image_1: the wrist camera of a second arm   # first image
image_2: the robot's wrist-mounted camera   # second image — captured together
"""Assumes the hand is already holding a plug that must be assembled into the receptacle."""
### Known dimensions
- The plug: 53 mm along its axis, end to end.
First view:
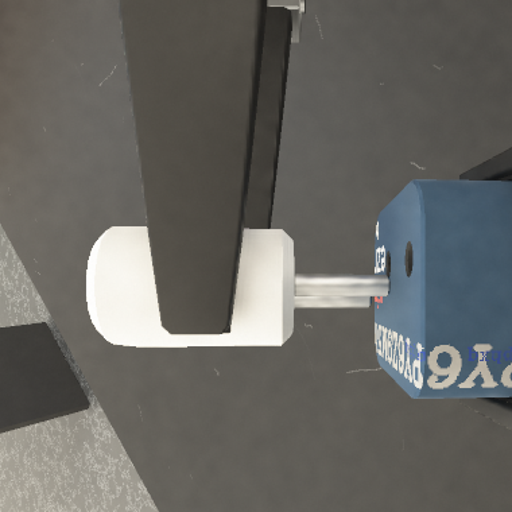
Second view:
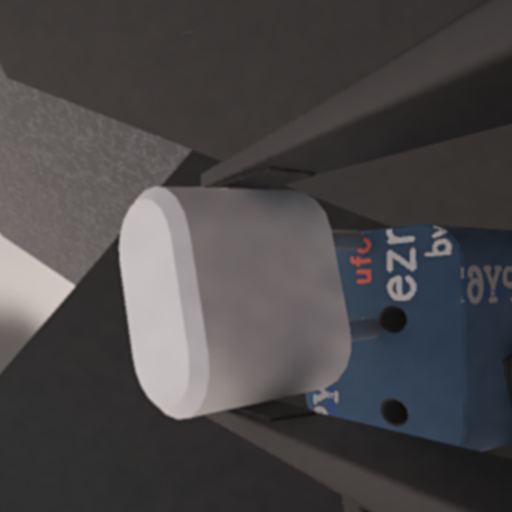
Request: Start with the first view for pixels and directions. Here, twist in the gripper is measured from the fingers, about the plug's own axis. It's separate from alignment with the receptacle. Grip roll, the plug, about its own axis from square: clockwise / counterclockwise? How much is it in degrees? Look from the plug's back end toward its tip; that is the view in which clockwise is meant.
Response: 9 degrees counterclockwise
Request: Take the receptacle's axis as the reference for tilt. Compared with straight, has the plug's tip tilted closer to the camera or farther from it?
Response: Farther from the camera.
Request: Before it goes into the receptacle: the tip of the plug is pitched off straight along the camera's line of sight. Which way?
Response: Away from the lens
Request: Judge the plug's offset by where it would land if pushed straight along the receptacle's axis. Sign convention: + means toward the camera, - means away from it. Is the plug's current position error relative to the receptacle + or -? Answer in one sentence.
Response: The error is -.
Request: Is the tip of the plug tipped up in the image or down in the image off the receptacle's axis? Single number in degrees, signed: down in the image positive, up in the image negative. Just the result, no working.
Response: 0
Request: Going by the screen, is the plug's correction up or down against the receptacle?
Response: The correction is up on the screen.
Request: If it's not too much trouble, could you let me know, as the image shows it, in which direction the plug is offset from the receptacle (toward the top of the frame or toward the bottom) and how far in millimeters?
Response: Toward the bottom of the frame, 6.0 mm
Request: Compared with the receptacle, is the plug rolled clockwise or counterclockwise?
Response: counterclockwise
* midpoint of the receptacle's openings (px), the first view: [397, 262]
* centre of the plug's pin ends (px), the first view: [378, 292]
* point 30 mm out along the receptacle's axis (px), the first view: [229, 261]
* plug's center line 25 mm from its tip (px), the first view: [262, 292]
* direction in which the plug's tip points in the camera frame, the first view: [0.99, 0.00, 0.14]
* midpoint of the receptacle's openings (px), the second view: [393, 365]
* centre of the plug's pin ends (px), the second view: [364, 283]
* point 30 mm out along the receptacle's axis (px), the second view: [283, 379]
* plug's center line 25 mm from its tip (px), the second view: [276, 291]
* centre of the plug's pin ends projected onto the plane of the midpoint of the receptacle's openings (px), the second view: [366, 283]
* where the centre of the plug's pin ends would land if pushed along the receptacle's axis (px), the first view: [382, 292]
